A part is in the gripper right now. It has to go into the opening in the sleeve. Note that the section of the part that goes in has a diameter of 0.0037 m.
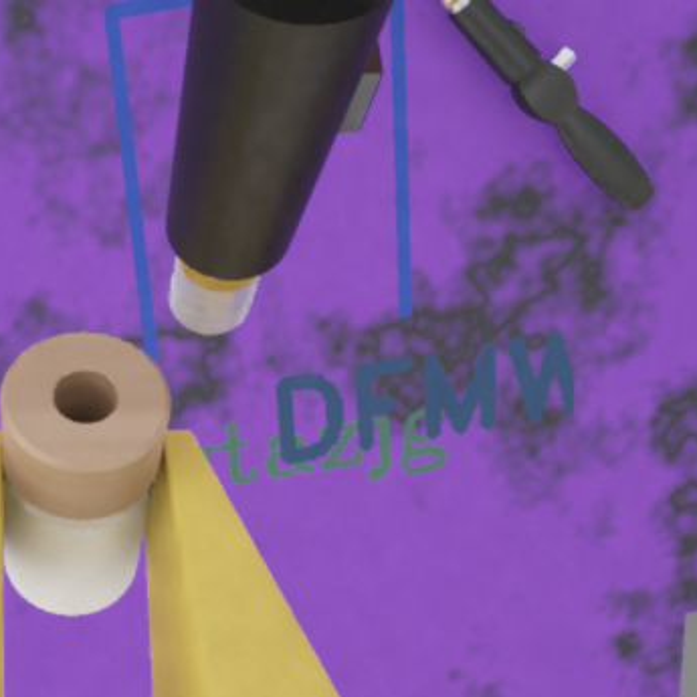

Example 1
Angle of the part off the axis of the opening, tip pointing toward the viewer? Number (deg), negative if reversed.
-8
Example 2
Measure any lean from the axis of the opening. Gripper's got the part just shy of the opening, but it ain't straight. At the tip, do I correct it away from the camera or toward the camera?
Toward
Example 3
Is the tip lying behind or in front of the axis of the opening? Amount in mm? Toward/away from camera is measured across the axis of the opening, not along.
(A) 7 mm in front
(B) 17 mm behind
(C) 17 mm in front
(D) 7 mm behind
A
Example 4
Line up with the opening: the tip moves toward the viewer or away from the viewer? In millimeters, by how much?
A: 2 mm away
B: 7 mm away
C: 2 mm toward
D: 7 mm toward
B
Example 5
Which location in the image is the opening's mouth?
(85, 395)
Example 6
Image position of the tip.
(208, 300)
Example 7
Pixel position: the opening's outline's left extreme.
(53, 391)
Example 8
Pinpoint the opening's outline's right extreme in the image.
(117, 400)
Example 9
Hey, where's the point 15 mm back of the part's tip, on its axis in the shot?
(274, 54)
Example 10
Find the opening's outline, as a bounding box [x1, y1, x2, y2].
[53, 369, 117, 422]
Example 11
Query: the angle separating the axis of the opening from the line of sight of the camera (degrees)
35°
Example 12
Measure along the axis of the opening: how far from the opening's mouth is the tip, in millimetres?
19 mm
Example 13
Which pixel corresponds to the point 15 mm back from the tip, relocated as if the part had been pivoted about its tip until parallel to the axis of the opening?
(278, 7)
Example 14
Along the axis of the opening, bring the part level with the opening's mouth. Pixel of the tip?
(160, 506)
